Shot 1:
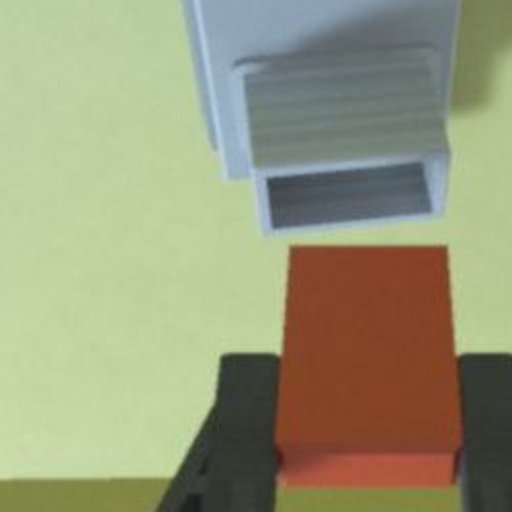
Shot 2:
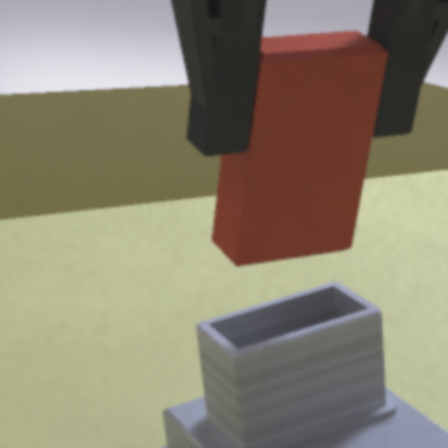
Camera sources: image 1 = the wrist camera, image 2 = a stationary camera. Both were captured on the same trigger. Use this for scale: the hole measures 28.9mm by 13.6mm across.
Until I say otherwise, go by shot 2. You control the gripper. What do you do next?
Swing the held object's back end 12° left and 6° farther from the camera, pivoting on its tip. Then guide it straight in.
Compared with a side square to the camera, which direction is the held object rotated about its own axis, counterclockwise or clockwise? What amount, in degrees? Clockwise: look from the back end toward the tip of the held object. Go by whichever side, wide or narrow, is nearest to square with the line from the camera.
Counterclockwise, 32°
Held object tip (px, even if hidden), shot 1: [368, 262]
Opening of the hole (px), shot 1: [352, 195]
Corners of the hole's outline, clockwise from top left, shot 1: [265, 177], [438, 160], [433, 213], [271, 229]
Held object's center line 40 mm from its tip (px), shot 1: [368, 461]
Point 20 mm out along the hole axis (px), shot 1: [369, 291]
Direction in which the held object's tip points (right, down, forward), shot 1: [0.00, -0.78, 0.63]
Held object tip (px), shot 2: [280, 249]
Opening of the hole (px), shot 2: [287, 316]
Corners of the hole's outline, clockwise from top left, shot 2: [207, 323], [333, 285], [369, 308], [238, 349]
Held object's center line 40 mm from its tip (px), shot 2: [310, 50]
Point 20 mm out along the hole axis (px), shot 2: [279, 223]
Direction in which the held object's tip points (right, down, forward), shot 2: [-0.07, 0.84, 0.53]
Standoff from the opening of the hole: 15 mm
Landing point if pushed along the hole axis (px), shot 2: [286, 318]
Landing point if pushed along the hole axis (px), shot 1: [356, 192]
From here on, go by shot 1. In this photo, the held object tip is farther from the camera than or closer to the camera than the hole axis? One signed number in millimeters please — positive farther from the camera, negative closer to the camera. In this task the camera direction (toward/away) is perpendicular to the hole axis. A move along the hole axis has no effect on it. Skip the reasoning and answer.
-1
